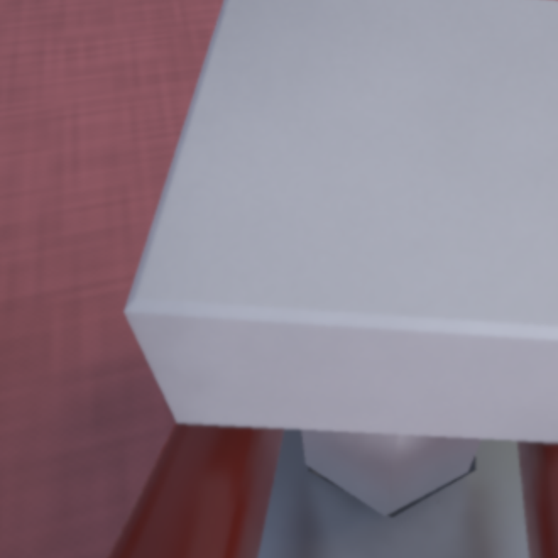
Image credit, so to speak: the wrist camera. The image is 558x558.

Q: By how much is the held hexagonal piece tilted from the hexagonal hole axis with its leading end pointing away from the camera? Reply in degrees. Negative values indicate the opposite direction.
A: 7.1
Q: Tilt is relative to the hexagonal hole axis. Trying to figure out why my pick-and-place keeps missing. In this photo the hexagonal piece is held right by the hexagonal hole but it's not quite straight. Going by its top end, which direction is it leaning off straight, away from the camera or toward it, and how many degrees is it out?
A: Toward the camera, 7.1°
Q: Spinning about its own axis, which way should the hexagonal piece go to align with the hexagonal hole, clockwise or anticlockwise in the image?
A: It should go anticlockwise.
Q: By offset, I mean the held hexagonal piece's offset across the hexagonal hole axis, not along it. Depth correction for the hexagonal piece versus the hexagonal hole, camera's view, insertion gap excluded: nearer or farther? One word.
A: farther
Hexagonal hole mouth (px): (393, 426)
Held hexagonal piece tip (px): (390, 423)
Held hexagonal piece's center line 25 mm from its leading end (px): (396, 375)
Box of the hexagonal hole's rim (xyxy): [309, 354, 475, 511]
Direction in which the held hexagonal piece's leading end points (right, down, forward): [-0.11, 0.58, 0.80]
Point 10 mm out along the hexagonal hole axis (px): (394, 404)
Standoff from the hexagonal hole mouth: 3 mm
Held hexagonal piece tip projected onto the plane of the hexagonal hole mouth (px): (390, 429)
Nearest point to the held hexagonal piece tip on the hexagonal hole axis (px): (393, 420)
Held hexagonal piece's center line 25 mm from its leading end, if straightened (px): (390, 362)
